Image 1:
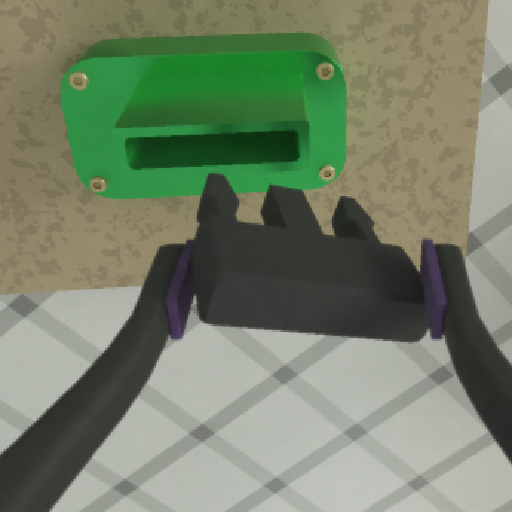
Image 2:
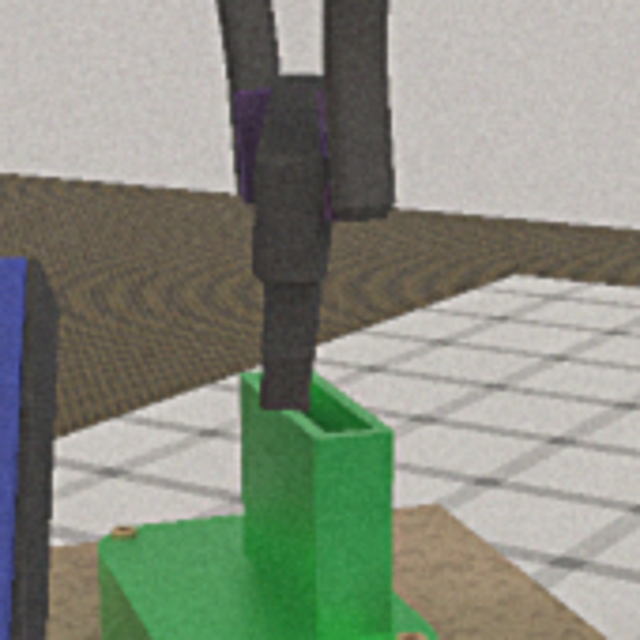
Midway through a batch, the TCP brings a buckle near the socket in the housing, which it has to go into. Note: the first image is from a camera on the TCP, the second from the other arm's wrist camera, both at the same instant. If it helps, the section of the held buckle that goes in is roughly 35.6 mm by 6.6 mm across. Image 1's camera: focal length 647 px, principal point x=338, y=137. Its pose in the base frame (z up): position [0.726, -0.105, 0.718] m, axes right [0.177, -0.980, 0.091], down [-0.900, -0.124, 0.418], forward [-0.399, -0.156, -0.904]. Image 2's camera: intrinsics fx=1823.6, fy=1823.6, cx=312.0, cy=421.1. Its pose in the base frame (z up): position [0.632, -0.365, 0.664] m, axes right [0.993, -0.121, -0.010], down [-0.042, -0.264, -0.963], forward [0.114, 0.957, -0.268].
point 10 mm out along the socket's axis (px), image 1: x=209, y=172
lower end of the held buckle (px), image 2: x=291, y=361
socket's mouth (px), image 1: x=213, y=149
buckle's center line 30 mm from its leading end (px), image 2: x=300, y=157
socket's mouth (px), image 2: x=312, y=400
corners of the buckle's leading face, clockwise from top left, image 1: x=208, y=171, x=355, y=198, x=345, y=224, x=199, y=201
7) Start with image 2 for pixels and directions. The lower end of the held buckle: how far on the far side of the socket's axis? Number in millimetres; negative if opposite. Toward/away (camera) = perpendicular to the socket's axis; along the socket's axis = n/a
-15
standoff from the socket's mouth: 10 mm
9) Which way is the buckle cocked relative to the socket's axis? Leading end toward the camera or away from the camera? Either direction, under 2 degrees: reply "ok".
away
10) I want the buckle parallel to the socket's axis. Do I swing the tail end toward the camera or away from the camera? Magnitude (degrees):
away, 11 degrees
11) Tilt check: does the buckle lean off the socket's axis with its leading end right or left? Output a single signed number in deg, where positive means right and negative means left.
-3
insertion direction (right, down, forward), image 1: [-0.09, -0.42, 0.90]
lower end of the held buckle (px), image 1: x=280, y=199
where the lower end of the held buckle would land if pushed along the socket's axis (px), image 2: x=292, y=428
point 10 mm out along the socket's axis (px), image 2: x=311, y=335
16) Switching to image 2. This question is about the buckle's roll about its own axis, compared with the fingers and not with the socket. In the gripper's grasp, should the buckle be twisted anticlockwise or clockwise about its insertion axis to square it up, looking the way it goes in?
Anticlockwise
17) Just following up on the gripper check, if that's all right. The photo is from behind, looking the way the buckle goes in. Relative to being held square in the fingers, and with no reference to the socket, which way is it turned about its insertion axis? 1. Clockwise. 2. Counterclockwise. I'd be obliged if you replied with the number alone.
1
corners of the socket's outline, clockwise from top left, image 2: x=255, y=374, x=299, y=371, x=375, y=428, x=326, y=433
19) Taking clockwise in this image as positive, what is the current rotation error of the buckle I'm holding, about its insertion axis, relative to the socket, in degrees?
+20°
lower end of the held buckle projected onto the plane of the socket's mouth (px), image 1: x=280, y=177
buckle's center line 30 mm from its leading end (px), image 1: x=317, y=289
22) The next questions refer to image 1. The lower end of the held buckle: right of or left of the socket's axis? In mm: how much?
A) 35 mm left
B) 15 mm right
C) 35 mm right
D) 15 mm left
B
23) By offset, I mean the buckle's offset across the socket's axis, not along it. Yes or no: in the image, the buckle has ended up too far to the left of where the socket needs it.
No
